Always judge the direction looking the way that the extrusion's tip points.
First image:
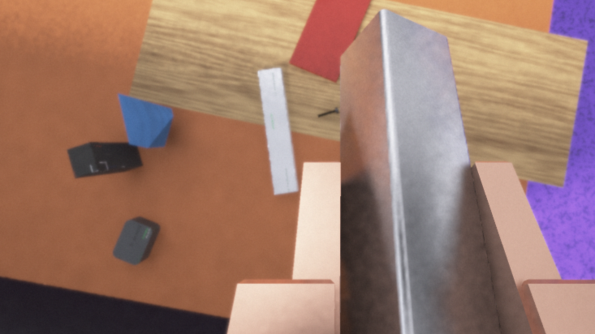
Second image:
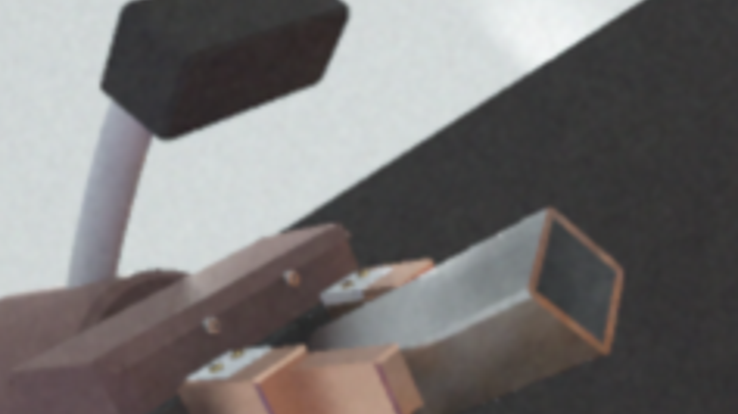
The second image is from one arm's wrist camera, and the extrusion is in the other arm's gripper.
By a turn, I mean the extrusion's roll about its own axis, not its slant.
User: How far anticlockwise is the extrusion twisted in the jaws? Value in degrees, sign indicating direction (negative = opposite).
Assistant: -28
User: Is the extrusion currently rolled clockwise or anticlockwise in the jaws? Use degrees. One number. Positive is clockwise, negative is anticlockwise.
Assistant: 28
